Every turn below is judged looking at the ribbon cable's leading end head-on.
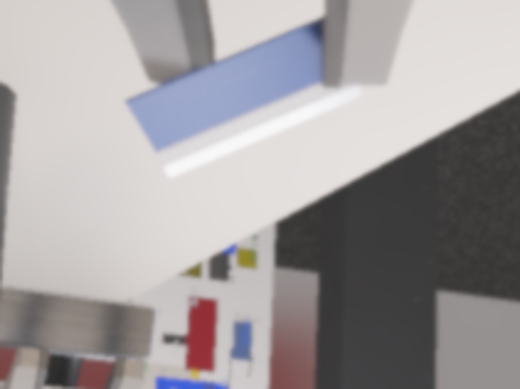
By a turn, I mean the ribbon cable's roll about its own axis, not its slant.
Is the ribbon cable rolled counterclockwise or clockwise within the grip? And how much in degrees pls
clockwise, 23°
